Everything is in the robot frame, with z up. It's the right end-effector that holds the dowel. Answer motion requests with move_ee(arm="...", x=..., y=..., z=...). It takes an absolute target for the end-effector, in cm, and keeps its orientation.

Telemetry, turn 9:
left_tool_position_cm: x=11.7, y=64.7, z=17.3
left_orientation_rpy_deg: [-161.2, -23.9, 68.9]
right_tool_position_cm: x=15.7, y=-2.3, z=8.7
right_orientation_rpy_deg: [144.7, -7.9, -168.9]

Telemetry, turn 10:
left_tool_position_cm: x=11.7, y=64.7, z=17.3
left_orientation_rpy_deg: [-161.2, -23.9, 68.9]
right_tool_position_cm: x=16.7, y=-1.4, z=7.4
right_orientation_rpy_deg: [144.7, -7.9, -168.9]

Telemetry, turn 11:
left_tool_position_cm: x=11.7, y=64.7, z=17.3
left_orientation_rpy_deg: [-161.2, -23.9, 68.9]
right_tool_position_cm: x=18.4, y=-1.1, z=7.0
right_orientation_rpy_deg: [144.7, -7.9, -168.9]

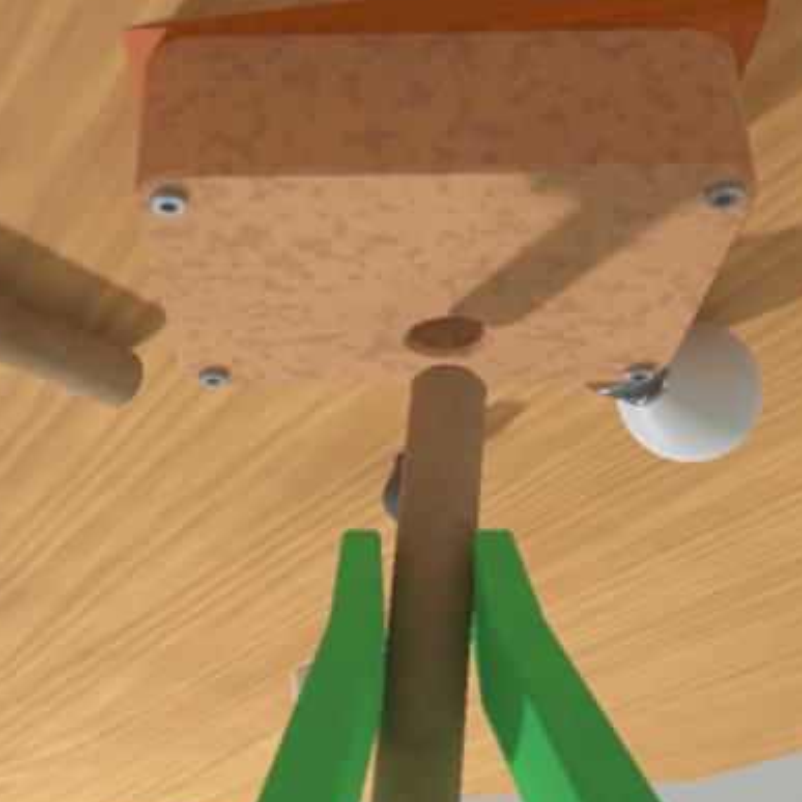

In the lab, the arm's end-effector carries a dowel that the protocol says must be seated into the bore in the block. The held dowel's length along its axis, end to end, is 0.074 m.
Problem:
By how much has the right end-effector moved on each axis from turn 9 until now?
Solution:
x=2.7, y=1.2, z=-1.7
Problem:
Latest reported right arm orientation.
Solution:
[144.7, -7.9, -168.9]
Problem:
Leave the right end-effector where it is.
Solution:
move_ee(arm="right", x=18.4, y=-1.1, z=7.0)
